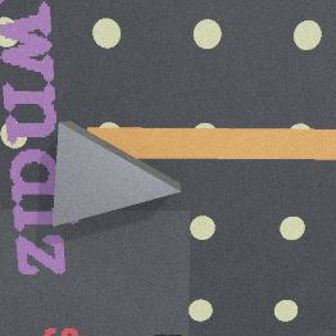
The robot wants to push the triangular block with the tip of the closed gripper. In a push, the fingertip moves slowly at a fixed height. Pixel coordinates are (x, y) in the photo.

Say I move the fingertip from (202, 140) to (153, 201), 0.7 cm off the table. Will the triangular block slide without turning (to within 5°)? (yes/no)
no
